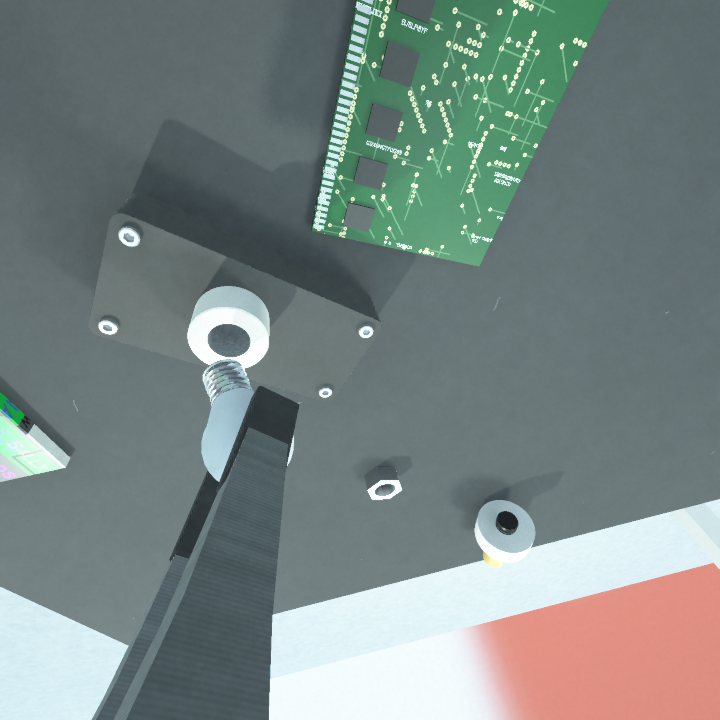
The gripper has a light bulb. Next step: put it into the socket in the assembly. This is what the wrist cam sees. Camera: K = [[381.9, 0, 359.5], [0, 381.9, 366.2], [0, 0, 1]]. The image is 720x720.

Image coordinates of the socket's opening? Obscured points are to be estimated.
(229, 341)
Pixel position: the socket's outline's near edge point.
(231, 324)
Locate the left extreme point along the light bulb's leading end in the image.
(202, 374)
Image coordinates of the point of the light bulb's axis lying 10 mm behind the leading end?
(232, 397)
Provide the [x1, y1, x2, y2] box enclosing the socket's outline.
[207, 323, 250, 357]
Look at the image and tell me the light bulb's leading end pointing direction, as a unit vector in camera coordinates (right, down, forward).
[-0.46, -0.70, 0.56]
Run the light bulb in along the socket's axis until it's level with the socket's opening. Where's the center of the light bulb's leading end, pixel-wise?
(226, 352)
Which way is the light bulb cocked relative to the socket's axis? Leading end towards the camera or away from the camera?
towards
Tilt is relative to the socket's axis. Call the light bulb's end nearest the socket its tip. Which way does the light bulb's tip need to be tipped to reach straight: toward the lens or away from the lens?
Away from the lens, by 4°.
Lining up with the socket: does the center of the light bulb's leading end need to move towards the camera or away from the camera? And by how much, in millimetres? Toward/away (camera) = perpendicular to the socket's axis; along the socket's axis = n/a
4.6 mm towards
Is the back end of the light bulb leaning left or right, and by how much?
Right, 20°
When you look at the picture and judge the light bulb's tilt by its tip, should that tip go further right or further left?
The tip should go further right.
